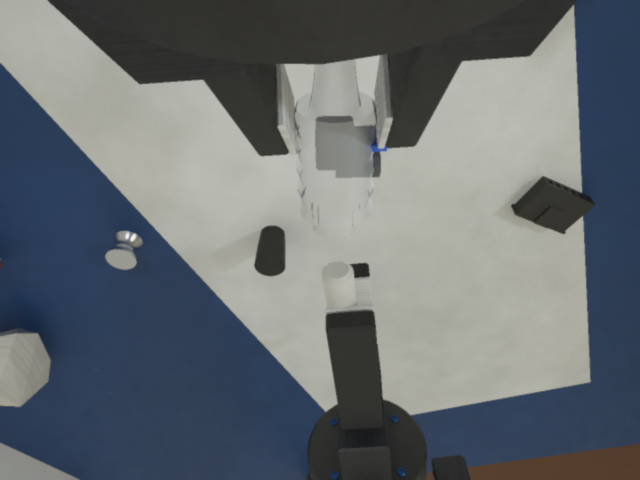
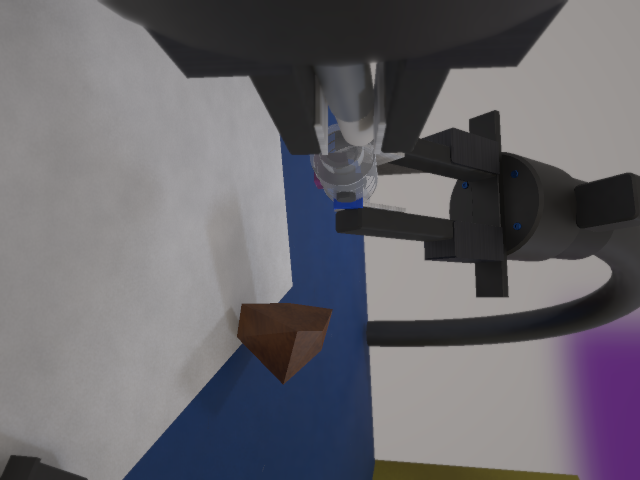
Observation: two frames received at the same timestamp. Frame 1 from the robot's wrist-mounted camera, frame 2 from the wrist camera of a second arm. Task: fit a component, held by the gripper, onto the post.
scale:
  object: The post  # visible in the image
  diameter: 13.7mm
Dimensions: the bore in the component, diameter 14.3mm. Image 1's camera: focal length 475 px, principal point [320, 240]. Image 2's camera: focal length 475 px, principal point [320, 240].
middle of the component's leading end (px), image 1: [335, 223]
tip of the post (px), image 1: [336, 269]
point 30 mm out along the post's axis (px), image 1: [329, 214]
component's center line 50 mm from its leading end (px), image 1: [335, 109]
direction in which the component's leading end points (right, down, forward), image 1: [0.02, 0.76, 0.65]
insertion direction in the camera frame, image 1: [0.12, 0.74, 0.66]
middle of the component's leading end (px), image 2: [339, 146]
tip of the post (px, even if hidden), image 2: [359, 130]
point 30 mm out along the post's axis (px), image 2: [365, 150]
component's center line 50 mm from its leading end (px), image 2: [350, 180]
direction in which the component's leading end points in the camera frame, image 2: [-0.15, -0.17, -0.97]
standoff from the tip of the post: 17 mm
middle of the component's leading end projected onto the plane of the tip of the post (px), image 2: [334, 134]
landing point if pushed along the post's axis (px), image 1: [339, 253]
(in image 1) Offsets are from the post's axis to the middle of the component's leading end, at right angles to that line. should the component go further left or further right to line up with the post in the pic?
further left
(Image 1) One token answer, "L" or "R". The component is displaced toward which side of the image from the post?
R
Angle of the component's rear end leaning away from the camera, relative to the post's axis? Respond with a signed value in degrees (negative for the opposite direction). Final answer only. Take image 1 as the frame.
+0.6
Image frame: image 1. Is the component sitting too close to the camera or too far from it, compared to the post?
Too far
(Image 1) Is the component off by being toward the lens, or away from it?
Away from the lens, 10 mm.
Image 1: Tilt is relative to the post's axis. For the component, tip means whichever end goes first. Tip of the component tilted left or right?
Left
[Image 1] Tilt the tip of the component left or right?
Right
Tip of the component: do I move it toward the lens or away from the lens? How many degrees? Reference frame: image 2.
Toward the lens, 4.9°
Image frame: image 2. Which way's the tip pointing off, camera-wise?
Away from the camera.
